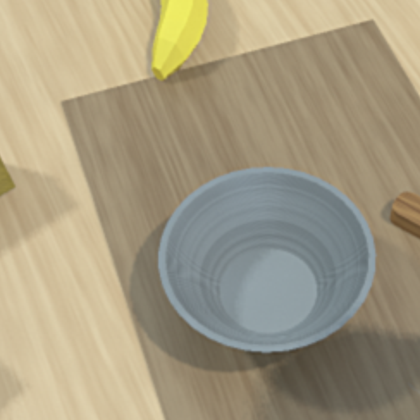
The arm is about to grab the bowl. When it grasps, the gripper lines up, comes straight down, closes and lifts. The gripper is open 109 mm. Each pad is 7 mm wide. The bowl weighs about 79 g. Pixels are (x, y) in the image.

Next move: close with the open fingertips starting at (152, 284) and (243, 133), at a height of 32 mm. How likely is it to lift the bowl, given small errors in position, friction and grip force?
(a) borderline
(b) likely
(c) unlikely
c
